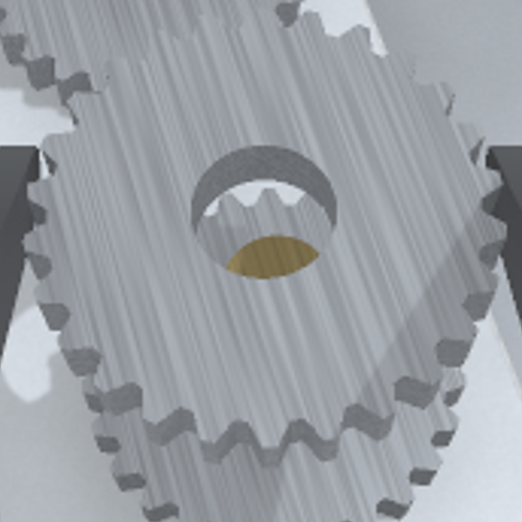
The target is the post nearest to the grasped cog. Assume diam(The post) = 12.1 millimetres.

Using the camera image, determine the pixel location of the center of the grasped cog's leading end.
(264, 242)

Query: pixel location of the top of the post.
(278, 287)

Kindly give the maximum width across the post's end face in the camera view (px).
113 px

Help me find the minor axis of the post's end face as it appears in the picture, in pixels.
104 px

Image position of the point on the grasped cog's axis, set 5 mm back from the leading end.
(264, 223)

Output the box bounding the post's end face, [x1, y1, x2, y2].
[222, 235, 334, 340]

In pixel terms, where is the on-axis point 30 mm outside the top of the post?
(285, 159)

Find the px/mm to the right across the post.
9.3

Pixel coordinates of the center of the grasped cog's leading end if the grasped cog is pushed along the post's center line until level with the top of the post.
(263, 263)

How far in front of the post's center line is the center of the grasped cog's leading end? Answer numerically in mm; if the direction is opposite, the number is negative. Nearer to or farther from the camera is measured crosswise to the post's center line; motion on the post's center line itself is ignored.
-2.7

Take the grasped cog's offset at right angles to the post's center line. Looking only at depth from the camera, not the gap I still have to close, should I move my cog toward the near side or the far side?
Toward the near side.

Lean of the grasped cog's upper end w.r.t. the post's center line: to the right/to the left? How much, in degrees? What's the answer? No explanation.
left, 1 deg

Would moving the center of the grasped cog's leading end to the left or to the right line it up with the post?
right

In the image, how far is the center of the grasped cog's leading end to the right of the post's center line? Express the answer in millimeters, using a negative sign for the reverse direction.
-1.6

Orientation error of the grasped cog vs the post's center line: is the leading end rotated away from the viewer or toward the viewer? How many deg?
0 deg
